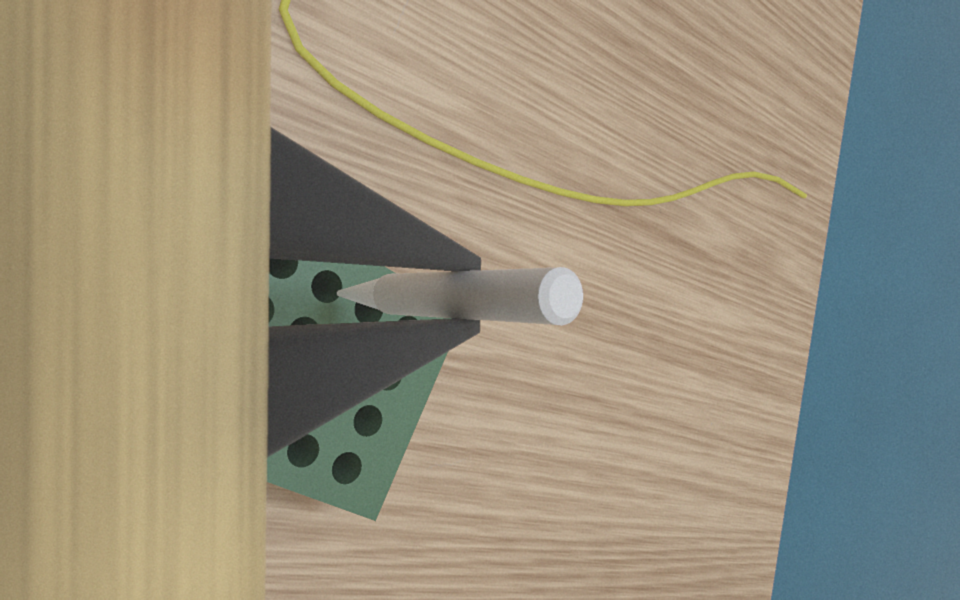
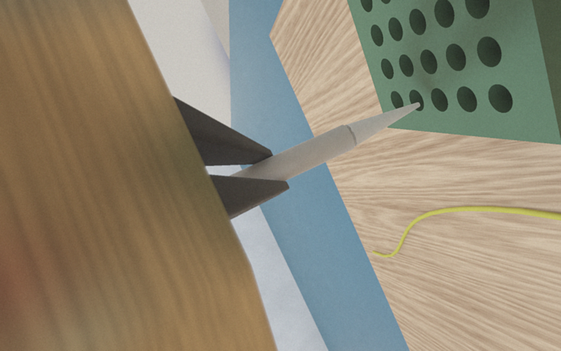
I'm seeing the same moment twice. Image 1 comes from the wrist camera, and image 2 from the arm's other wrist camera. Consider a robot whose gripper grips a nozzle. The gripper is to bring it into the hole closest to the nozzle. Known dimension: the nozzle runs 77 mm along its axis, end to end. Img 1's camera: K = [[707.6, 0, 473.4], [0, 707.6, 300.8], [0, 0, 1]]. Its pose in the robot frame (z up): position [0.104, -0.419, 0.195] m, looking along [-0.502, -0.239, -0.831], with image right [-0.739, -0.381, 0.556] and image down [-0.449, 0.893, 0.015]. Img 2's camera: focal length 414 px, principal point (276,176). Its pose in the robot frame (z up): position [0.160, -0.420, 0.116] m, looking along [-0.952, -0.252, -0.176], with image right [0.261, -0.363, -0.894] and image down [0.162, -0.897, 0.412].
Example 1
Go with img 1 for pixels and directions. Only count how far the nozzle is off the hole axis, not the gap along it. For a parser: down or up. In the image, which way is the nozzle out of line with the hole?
down
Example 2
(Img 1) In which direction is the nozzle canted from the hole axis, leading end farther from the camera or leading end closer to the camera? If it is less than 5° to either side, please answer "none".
none
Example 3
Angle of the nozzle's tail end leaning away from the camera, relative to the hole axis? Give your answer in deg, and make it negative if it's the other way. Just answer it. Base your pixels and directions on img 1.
0
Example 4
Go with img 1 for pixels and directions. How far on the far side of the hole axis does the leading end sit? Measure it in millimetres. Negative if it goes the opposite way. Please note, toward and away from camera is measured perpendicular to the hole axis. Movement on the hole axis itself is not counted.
0.5
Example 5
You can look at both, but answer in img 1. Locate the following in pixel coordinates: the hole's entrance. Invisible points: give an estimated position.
(326,286)
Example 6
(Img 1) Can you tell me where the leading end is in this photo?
(339,293)
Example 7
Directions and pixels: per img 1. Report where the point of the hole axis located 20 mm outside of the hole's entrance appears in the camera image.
(363,286)
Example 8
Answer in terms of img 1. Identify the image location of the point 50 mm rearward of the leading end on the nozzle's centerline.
(460,294)
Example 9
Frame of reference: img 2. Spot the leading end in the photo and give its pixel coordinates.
(418,104)
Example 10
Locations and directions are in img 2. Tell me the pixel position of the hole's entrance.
(439,100)
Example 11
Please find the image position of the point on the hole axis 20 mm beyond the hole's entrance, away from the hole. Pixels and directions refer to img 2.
(383,125)
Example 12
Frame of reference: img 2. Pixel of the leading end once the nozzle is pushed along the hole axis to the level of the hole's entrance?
(435,96)
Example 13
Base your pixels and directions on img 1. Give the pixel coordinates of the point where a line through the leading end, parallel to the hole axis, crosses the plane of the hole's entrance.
(329,293)
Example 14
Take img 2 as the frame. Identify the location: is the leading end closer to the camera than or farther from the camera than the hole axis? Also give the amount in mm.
Farther, 0.8 mm
